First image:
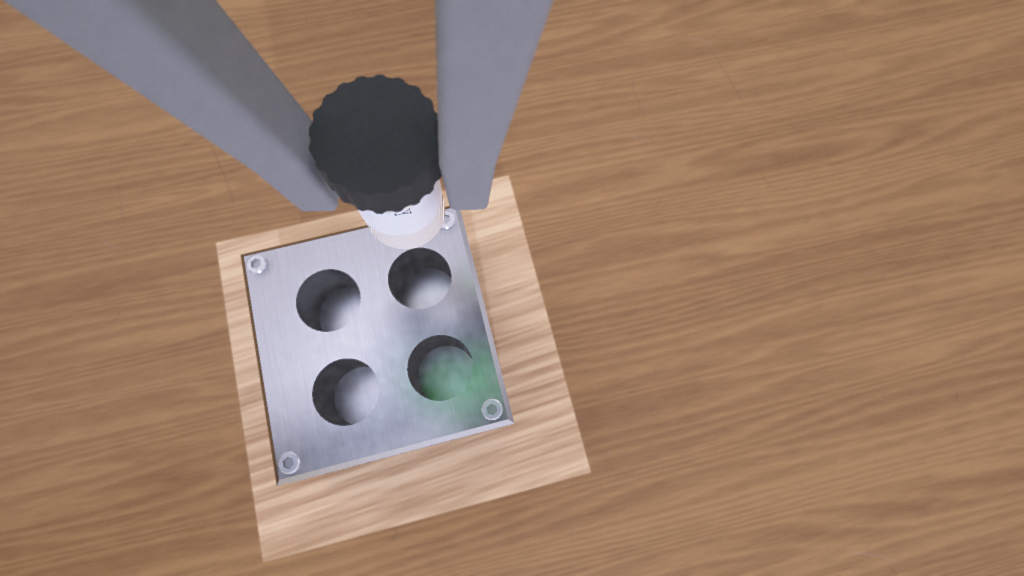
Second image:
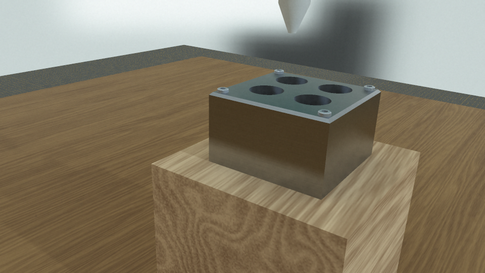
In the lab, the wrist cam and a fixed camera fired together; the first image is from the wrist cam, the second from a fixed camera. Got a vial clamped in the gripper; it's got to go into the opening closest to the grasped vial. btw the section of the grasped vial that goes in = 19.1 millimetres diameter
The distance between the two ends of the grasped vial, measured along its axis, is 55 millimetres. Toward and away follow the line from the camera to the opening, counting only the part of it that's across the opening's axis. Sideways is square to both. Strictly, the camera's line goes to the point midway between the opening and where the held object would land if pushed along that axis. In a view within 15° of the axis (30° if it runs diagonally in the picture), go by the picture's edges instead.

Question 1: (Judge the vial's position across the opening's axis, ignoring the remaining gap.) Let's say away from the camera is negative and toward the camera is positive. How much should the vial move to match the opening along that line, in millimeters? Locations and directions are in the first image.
+3.1 mm
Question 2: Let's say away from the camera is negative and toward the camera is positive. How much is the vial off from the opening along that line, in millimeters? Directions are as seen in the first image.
-3.1 mm
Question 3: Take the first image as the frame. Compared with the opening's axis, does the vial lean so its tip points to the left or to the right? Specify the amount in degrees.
Left, 1 deg
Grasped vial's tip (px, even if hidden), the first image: (414, 234)
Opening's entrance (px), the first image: (419, 277)
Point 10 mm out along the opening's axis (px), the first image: (415, 269)
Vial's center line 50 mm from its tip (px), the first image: (380, 146)
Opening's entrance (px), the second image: (291, 80)
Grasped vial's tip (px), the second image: (292, 32)
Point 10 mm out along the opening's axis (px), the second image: (292, 64)
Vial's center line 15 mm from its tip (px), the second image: (293, 7)
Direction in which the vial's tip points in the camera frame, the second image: [-0.04, 0.93, 0.36]
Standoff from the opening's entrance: 28.3 mm
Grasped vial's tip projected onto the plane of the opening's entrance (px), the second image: (288, 78)
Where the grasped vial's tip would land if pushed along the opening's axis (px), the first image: (427, 263)
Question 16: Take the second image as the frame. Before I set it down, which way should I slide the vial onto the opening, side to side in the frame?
Right
